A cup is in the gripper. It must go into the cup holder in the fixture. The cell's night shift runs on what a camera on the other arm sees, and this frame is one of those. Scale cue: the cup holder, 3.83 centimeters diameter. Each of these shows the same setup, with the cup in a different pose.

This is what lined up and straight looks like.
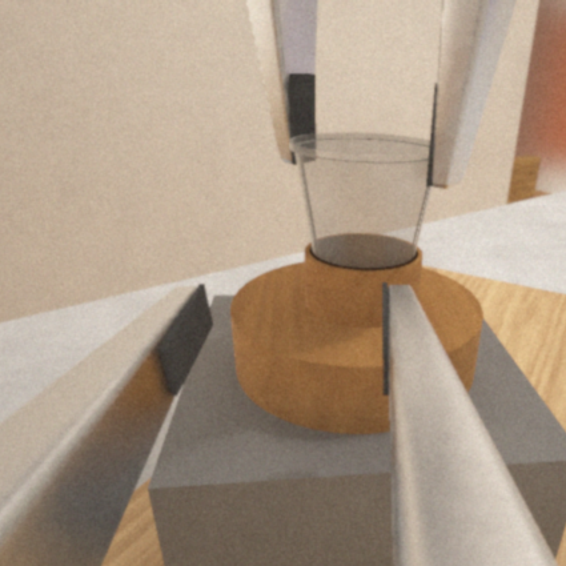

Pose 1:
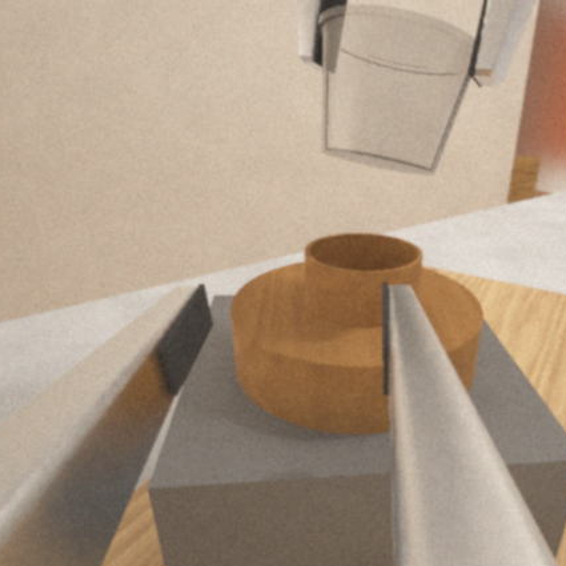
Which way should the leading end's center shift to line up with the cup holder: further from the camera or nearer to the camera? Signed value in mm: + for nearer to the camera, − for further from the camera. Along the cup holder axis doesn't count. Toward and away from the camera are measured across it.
-6.0
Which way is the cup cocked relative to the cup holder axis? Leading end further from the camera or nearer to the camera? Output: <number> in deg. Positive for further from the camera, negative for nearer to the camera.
-14.2
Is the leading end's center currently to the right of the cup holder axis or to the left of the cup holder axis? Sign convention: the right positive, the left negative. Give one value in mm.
3.5
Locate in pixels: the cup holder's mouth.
x=363, y=250

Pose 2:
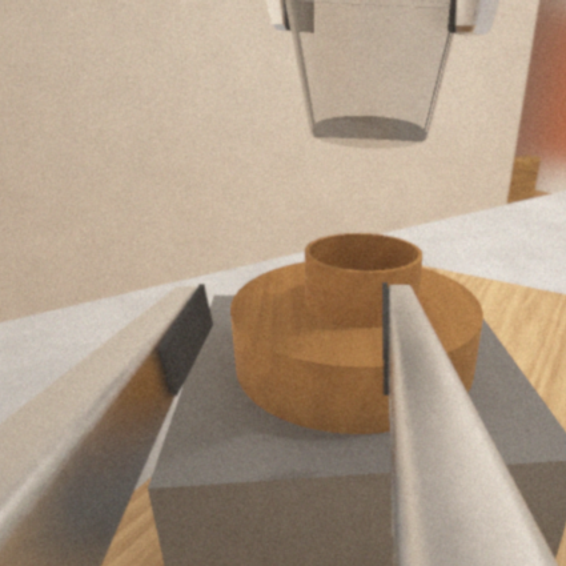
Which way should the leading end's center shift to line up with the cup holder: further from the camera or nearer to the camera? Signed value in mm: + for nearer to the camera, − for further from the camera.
-6.8
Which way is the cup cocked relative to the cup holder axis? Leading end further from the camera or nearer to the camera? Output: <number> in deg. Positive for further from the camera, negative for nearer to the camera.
7.1
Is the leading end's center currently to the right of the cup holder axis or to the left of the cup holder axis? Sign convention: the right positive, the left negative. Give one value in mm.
0.3
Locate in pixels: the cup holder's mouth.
x=363, y=250

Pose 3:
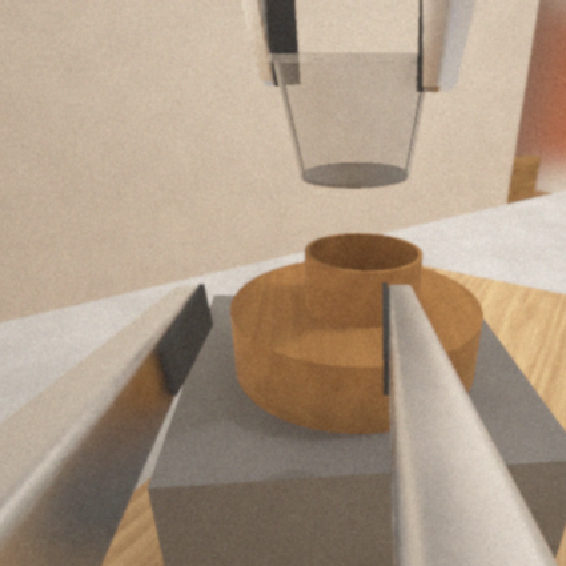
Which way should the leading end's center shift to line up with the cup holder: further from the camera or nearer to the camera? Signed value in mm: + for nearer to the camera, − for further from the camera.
0.4
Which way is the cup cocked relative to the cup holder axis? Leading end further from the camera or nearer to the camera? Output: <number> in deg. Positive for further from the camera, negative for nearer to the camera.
1.1
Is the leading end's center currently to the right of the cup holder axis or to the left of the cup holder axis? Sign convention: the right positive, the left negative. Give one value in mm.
-3.8
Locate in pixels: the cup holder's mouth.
x=363, y=250

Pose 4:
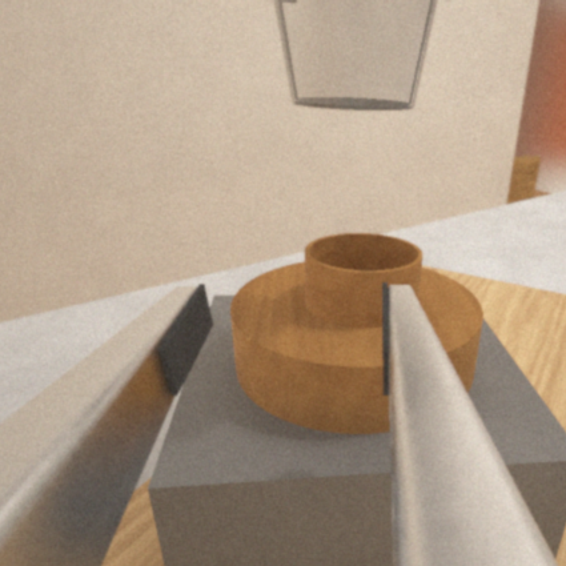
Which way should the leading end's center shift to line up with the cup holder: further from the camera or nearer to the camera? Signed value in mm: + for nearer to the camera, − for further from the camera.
-7.6
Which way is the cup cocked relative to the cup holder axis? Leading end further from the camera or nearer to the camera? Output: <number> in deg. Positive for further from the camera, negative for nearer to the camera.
0.0
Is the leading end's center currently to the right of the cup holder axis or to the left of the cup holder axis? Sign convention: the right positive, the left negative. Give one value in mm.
-4.7
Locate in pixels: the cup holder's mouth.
x=363, y=250

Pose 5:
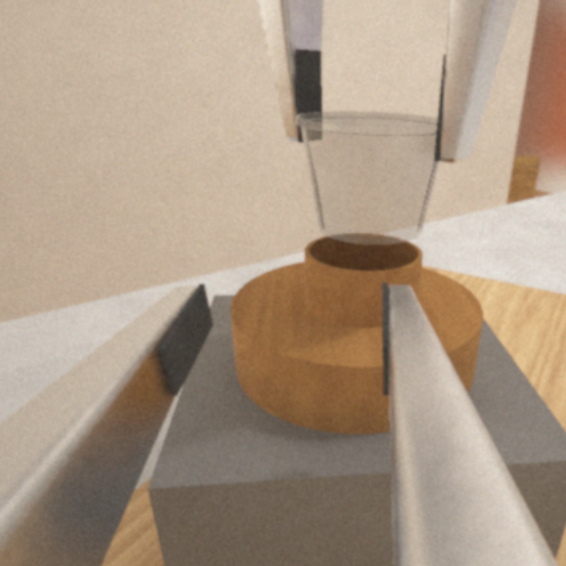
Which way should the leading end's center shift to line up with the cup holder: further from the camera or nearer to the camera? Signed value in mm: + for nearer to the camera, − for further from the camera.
2.5
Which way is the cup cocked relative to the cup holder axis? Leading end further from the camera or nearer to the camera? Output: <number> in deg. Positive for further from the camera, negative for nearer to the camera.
0.0
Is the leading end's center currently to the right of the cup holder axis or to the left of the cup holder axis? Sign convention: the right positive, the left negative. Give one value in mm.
1.9
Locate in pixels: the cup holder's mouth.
x=363, y=250

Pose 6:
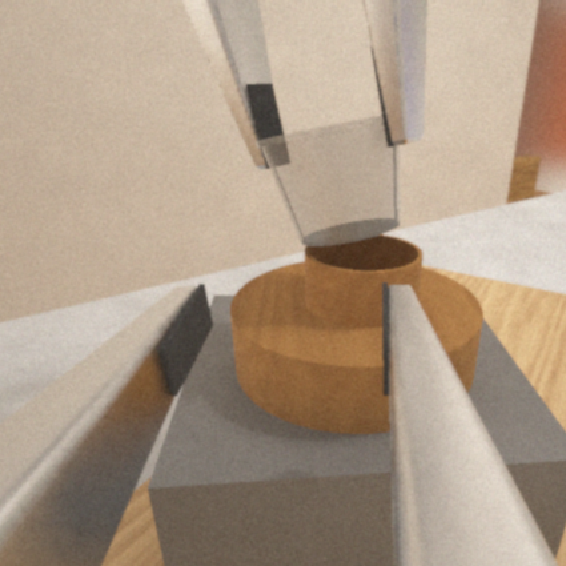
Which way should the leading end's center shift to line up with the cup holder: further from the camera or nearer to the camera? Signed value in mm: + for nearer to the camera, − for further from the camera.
5.6
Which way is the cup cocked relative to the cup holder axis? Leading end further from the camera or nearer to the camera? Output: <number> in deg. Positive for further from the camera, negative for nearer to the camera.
-7.1
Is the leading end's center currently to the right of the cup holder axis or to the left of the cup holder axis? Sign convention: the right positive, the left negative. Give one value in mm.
-5.0
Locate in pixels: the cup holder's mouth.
x=363, y=250

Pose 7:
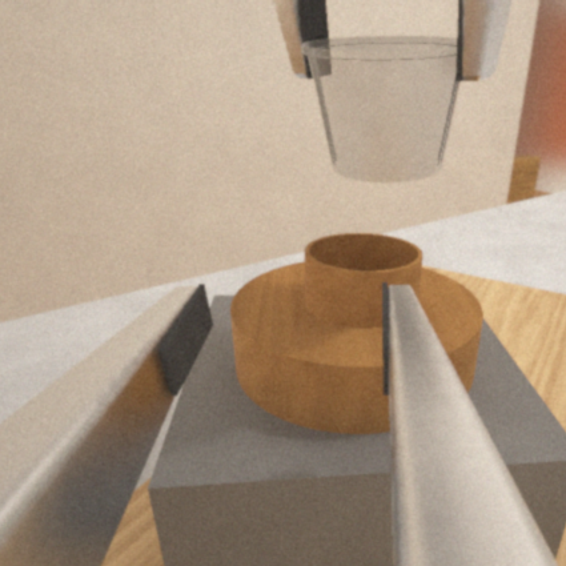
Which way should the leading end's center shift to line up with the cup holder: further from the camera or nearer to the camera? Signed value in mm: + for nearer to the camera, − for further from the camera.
2.4
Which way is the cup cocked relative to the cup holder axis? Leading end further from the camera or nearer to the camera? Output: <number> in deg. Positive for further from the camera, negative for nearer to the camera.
6.3
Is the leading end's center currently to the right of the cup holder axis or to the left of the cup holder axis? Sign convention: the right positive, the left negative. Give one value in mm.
6.5
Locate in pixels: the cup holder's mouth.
x=363, y=250
